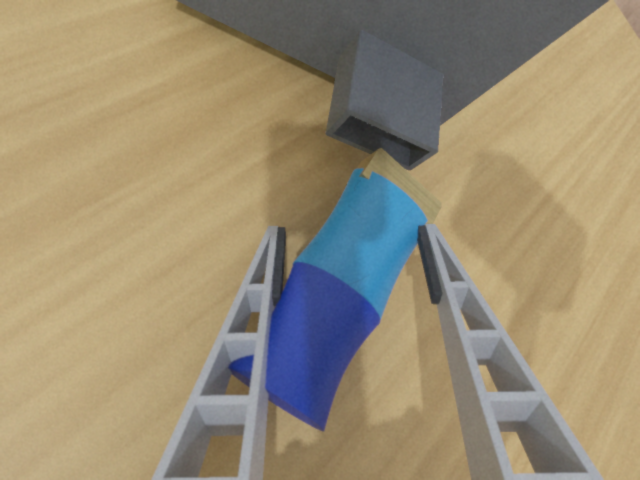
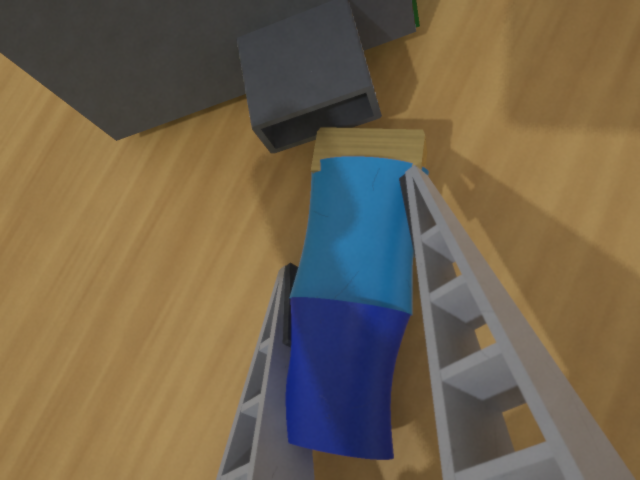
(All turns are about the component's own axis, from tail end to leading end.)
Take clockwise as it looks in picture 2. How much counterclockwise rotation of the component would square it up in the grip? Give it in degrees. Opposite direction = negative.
30.3
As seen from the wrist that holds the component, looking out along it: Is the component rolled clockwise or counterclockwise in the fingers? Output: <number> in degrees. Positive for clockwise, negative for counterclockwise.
30.3
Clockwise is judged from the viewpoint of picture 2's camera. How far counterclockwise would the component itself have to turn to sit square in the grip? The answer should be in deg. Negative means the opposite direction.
30.3
